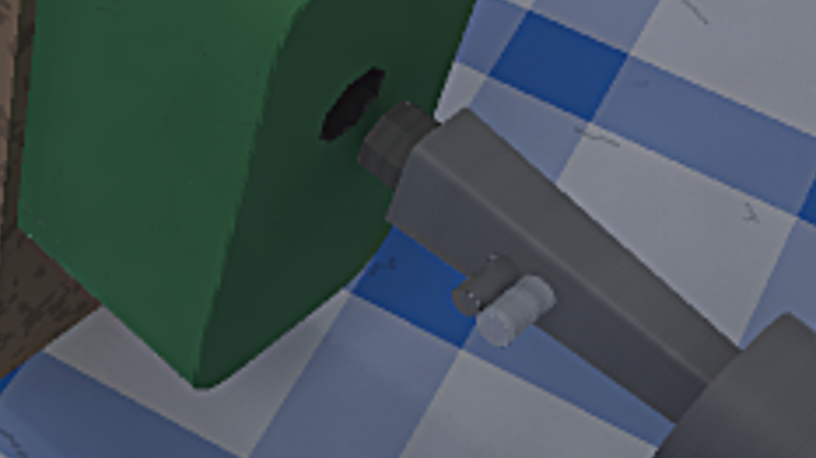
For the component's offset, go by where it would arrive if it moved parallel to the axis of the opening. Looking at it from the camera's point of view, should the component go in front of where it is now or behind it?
front

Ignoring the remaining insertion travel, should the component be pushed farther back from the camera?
No.

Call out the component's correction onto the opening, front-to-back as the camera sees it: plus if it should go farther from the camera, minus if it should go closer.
-6.0 mm
